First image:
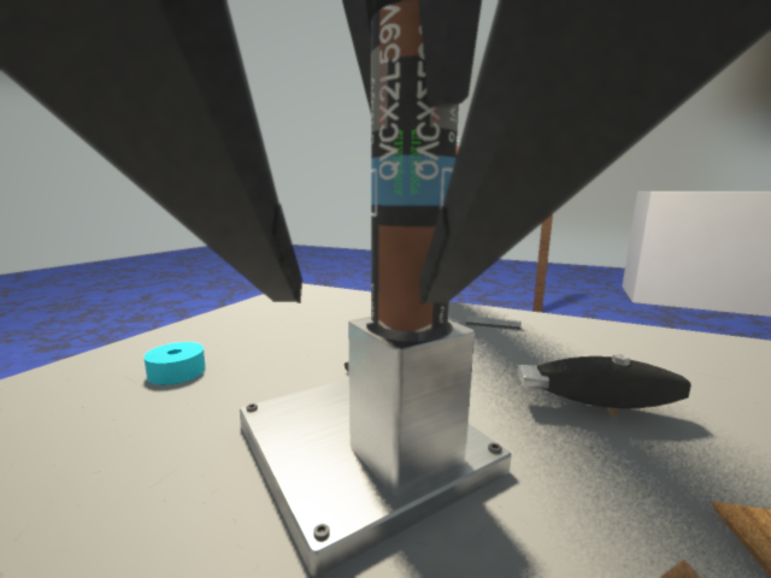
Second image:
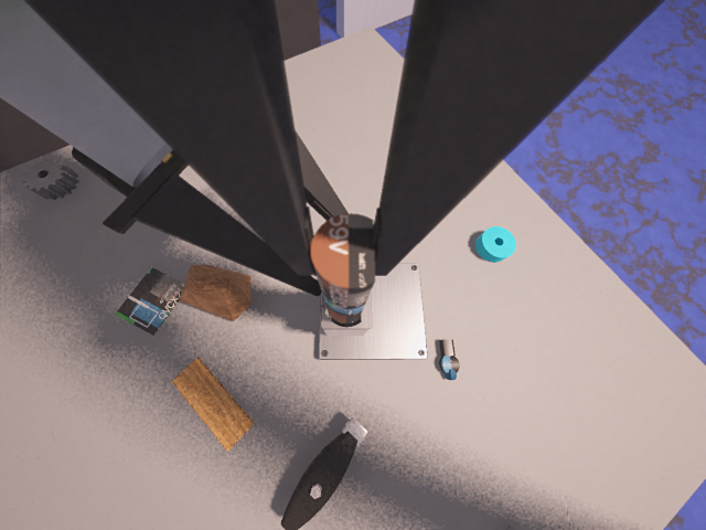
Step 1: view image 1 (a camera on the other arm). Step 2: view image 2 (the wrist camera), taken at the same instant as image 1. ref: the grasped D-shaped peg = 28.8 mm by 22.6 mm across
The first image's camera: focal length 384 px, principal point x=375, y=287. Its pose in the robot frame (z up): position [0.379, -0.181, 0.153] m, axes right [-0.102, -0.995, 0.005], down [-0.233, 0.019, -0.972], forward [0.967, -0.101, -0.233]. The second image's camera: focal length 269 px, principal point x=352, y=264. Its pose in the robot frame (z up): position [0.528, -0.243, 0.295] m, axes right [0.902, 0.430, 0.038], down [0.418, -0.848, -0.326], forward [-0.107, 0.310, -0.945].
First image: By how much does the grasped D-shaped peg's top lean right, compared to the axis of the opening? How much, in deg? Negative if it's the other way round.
-0.1

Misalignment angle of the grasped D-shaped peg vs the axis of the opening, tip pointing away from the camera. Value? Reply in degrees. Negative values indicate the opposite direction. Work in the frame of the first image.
+0.1

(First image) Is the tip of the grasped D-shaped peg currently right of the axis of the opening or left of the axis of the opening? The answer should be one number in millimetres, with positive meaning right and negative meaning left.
-0.1
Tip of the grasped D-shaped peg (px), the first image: x=409, y=318
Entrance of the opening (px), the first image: x=409, y=325
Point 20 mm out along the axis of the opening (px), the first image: x=410, y=273
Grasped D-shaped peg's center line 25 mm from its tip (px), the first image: x=410, y=252
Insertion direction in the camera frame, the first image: [0.00, 0.97, 0.23]
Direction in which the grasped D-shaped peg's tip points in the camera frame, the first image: [0.00, 0.97, 0.23]
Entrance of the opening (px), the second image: x=346, y=303
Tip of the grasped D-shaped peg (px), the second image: x=346, y=302
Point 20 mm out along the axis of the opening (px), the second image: x=347, y=297
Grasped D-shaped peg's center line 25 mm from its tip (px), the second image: x=347, y=294
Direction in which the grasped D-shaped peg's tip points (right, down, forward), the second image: [-0.04, 0.33, 0.94]
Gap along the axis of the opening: 2.9 mm
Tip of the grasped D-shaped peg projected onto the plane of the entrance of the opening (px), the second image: x=346, y=303
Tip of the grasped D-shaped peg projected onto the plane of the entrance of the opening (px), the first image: x=409, y=325

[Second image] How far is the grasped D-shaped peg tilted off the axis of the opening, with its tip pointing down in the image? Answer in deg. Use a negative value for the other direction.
+0.1
